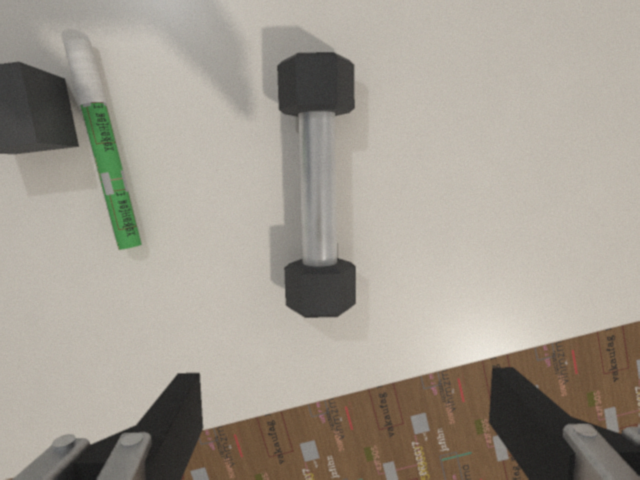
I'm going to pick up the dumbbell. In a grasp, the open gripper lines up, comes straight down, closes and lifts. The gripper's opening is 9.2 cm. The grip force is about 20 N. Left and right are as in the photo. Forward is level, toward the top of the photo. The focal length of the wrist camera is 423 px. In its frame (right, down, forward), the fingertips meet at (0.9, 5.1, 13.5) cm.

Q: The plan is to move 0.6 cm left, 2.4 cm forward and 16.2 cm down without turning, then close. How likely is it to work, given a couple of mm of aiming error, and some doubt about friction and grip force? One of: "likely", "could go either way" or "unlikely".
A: could go either way

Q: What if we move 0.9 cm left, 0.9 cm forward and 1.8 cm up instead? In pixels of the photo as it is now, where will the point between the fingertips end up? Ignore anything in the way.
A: (318, 402)

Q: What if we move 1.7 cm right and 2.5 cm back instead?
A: (398, 467)

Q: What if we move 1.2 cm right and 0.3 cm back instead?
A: (385, 405)

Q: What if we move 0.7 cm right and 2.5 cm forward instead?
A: (370, 322)
